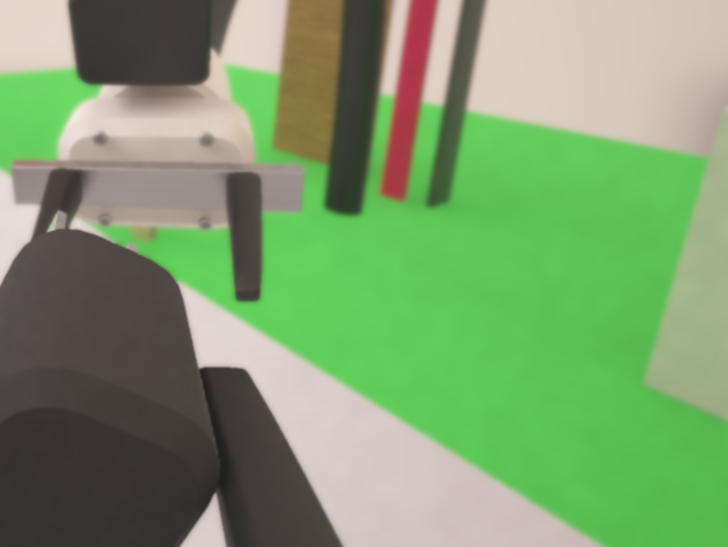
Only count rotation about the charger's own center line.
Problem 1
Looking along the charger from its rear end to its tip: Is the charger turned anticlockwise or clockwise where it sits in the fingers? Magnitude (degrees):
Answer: clockwise, 27°
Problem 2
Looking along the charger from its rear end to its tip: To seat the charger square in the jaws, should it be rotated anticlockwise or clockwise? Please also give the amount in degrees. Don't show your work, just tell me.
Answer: anticlockwise, 27°
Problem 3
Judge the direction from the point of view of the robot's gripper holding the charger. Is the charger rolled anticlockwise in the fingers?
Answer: no
